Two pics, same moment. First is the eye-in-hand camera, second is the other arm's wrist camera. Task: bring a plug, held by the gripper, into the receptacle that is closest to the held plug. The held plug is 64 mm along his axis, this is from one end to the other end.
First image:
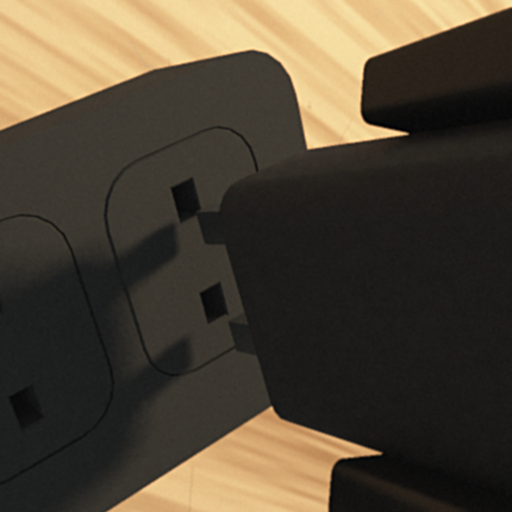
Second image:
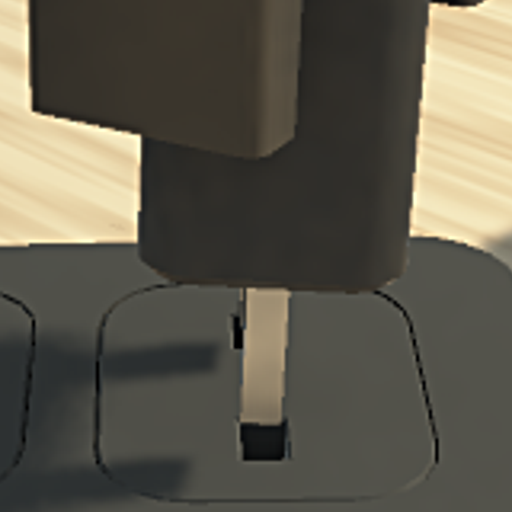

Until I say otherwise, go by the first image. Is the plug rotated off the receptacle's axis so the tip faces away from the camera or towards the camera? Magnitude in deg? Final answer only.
0°

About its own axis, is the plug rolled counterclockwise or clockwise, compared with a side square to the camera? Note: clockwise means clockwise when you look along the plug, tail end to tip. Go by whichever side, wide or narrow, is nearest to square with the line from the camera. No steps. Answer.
Counterclockwise

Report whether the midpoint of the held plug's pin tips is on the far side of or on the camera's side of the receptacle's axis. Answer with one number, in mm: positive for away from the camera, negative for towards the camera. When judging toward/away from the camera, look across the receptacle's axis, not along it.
2

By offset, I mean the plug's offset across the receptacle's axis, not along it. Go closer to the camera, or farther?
Closer.

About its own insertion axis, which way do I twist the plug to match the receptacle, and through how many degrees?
Counterclockwise, through 2 degrees.

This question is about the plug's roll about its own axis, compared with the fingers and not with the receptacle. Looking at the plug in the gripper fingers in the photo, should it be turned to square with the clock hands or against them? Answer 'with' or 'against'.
with

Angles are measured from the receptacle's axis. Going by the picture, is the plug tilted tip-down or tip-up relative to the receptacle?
tip-down
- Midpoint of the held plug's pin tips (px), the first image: [222, 279]
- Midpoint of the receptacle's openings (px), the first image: [200, 254]
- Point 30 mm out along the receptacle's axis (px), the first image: [325, 281]
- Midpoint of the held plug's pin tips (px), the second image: [258, 364]
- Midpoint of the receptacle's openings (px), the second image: [258, 381]
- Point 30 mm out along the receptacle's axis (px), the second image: [255, 137]
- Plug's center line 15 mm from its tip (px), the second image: [265, 235]
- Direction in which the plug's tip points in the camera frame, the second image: [0.01, 0.94, 0.35]
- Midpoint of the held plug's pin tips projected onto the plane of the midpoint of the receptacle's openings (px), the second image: [258, 403]
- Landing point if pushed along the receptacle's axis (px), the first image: [205, 274]

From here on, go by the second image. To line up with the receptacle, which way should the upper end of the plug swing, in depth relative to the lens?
Toward the lens

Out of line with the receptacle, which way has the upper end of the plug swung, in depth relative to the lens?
Away from the lens
